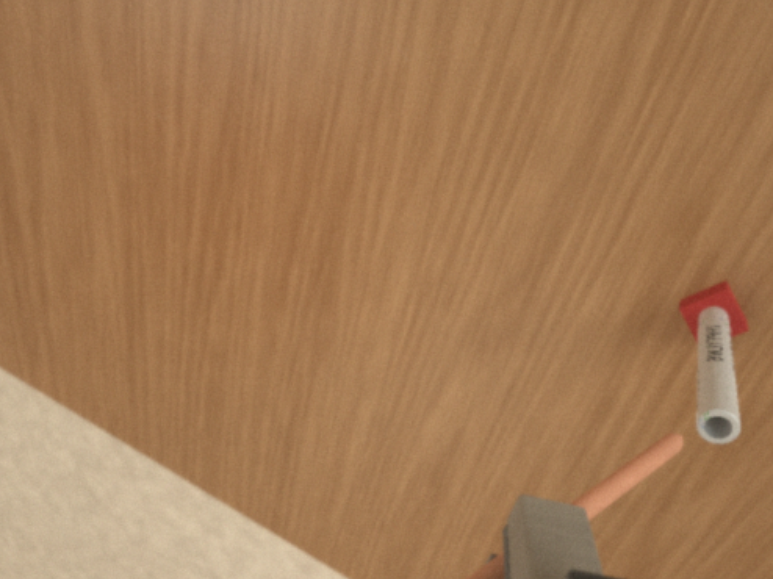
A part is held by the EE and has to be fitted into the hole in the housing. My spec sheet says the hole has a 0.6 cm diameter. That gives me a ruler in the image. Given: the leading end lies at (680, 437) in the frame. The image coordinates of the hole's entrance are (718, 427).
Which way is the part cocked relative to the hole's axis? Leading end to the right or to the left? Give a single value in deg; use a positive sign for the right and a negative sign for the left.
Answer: 31
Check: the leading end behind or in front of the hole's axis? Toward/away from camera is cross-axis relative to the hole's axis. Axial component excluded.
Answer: Behind
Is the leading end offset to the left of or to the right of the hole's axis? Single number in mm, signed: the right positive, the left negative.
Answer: -8.1
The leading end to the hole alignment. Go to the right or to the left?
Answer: Right
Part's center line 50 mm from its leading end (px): (523, 553)
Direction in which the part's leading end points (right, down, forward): [0.78, -0.33, 0.53]
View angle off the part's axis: 45°
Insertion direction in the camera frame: [0.35, -0.40, 0.85]
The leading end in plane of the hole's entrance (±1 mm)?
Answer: Yes
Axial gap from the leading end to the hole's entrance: 0.5 mm
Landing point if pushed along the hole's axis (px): (680, 436)
